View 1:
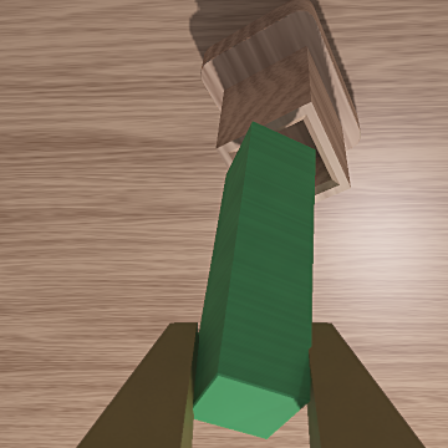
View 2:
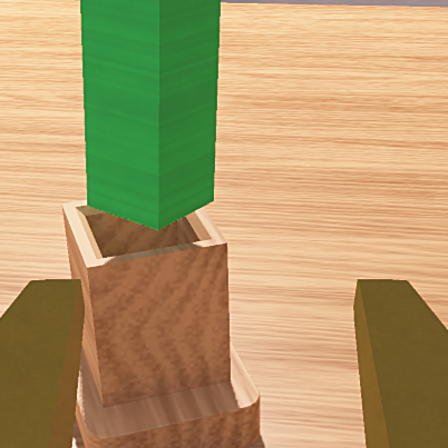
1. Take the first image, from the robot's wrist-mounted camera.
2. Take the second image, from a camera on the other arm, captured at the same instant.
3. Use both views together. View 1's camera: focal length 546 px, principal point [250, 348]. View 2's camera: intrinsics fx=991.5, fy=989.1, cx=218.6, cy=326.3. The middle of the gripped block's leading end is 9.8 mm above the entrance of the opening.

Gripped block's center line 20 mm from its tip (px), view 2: [151, 122]
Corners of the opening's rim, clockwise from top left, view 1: [236, 155], [303, 122], [332, 182], [269, 209]
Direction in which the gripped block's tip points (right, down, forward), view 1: [0.08, -0.81, 0.58]
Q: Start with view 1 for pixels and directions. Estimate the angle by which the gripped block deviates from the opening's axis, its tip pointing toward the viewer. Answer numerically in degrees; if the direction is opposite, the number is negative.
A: 4.2
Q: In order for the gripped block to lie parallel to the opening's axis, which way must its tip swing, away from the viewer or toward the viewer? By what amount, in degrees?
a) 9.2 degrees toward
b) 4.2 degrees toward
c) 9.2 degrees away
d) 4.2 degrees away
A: d
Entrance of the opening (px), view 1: [285, 169]
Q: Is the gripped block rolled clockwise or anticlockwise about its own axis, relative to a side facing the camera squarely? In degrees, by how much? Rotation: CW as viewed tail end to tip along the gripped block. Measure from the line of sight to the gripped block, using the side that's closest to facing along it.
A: 20.6 degrees clockwise
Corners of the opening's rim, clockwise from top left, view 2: [84, 209], [175, 194], [202, 236], [103, 253]
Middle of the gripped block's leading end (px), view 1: [269, 161]
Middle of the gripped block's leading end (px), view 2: [151, 204]
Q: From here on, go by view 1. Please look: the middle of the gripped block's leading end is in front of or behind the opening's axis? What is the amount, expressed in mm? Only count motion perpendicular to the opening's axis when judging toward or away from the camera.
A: 8.7 mm in front
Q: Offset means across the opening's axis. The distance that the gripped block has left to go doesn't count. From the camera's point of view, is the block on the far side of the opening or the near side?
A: The near side
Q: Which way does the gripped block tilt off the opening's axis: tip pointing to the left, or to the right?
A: Right
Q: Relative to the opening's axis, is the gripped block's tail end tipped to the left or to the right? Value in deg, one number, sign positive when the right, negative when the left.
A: -2.9
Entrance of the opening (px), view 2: [141, 222]
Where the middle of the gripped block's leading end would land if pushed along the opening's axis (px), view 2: [153, 240]
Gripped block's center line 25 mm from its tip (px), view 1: [264, 215]
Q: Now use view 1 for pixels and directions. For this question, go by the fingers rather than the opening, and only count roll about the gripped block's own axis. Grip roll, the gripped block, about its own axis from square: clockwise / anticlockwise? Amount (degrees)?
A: 24.0 degrees clockwise
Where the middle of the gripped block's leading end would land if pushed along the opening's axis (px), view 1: [269, 145]
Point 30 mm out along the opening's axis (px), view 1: [285, 224]
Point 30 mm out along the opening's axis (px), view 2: [132, 108]
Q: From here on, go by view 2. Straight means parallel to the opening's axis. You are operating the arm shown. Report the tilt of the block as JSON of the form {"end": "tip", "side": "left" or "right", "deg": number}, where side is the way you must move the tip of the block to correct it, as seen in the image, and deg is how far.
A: {"end": "tip", "side": "right", "deg": 3.9}
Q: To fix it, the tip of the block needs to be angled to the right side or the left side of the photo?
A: It needs to be angled to the right side.
